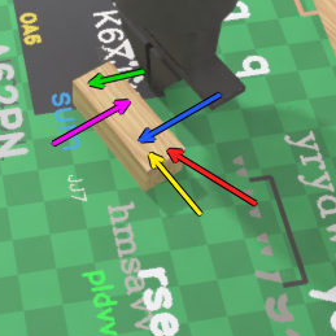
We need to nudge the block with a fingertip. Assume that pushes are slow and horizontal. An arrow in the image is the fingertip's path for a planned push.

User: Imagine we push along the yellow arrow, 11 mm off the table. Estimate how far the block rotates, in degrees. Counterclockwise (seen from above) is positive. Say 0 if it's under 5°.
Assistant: 0
